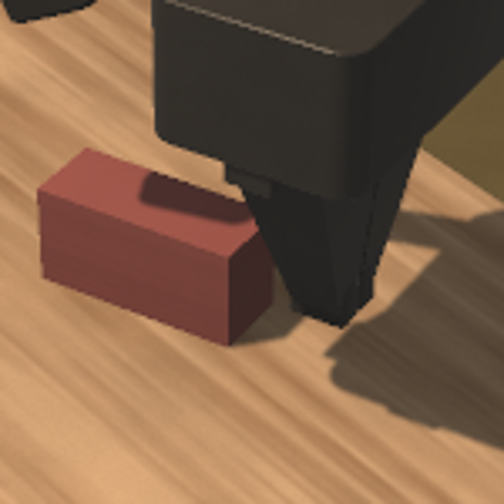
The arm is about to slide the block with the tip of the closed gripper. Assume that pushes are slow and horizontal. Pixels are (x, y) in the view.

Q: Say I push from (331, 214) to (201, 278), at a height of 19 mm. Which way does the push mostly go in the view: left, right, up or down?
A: left

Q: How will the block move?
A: It slides, and turns clockwise by about 50° (seen from above).
